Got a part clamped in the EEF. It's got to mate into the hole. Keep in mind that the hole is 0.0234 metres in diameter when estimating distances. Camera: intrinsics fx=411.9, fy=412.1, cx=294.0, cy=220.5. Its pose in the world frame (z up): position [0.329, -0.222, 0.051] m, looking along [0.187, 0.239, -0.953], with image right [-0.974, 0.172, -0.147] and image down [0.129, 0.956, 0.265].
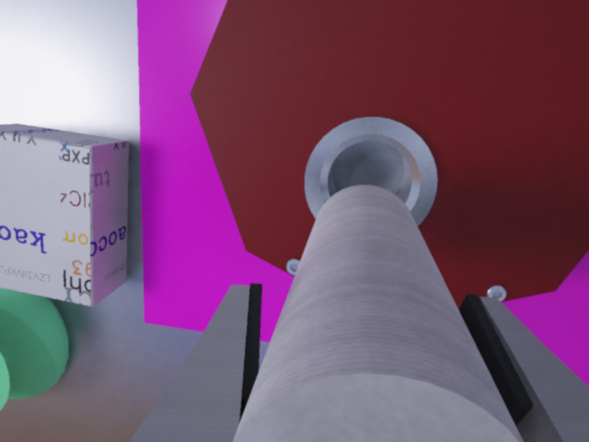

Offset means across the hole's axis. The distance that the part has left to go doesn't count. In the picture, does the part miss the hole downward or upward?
It misses downward in the picture.
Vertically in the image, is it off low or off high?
Low
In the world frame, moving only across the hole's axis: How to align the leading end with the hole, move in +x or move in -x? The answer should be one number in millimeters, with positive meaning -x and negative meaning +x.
+2.8
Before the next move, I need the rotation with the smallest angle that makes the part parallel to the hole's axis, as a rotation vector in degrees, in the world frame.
[0, 0, 0]
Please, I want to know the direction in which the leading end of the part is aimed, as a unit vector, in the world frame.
[0.00, 0.00, -1.00]
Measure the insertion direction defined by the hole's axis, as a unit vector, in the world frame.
[0.00, 0.00, -1.00]
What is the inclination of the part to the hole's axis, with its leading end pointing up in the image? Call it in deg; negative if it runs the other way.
0
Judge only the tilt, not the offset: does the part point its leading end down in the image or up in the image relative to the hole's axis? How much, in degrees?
0°
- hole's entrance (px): (369, 184)
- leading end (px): (363, 234)
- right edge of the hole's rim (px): (412, 185)
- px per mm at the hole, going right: 3.7
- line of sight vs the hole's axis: 10°
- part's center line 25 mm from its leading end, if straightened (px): (365, 277)
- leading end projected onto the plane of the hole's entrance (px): (362, 210)
